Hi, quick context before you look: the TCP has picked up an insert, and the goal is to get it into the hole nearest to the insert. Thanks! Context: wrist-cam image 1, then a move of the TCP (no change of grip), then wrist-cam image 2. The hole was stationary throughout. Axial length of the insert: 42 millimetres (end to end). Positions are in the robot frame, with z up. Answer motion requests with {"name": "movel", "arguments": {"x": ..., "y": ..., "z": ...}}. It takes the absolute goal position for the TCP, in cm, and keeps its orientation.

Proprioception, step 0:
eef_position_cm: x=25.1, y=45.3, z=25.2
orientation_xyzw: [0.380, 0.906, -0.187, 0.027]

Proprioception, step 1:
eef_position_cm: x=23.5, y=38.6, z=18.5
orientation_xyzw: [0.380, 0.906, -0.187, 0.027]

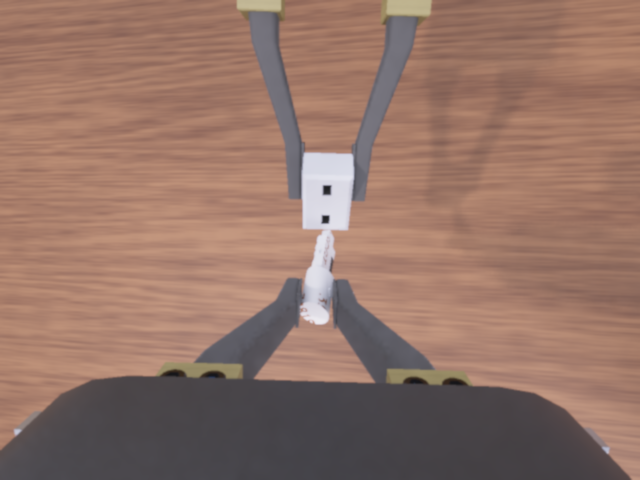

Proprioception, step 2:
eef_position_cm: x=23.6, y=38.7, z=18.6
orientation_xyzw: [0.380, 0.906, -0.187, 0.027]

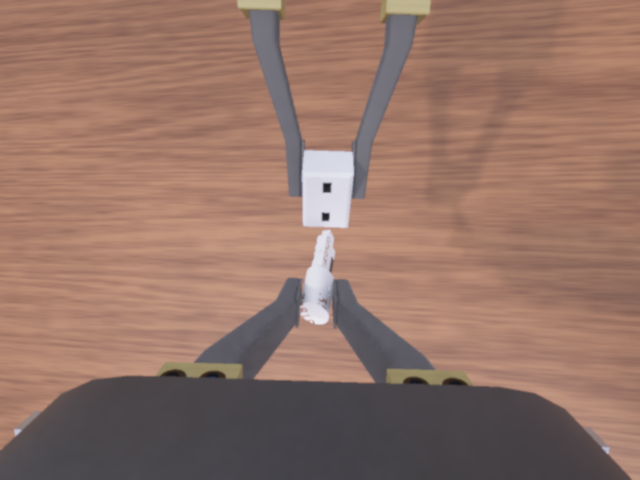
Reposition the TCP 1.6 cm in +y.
{"name": "movel", "arguments": {"x": 23.6, "y": 40.3, "z": 18.6}}
